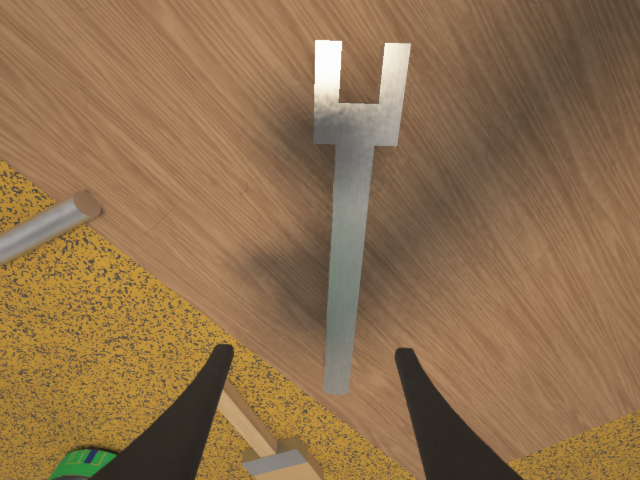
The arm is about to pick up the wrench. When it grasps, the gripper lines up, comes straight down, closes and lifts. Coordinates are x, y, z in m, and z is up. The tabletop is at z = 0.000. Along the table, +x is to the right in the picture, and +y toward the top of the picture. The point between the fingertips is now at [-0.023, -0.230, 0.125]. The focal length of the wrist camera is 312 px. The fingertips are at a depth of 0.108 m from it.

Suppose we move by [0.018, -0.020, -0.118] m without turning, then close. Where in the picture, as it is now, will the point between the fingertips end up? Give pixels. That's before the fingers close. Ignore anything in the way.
[343, 245]

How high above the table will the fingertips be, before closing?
0.006 m

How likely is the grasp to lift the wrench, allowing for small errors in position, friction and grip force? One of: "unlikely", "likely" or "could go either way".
likely
